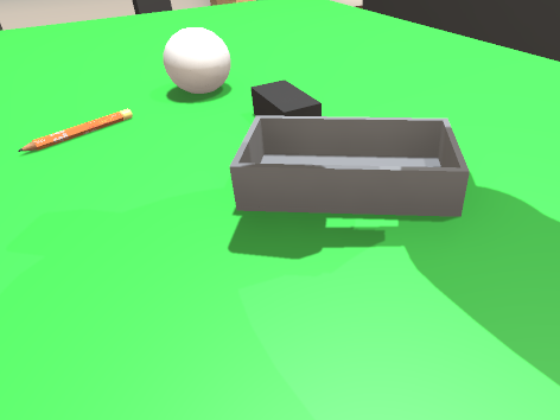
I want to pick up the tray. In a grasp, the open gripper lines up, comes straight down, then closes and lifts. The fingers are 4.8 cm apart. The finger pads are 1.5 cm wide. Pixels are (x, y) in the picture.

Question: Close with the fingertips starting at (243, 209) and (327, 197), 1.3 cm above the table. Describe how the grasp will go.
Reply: A finger hits the tray on the way in.
